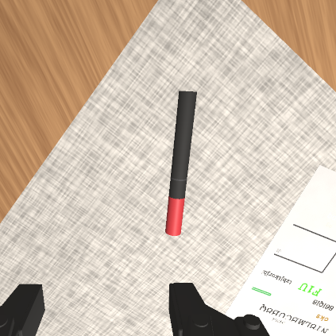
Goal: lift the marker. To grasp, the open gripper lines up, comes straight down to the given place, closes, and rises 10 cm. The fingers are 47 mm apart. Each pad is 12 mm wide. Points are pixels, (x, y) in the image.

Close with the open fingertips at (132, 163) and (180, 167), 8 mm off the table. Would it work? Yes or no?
No
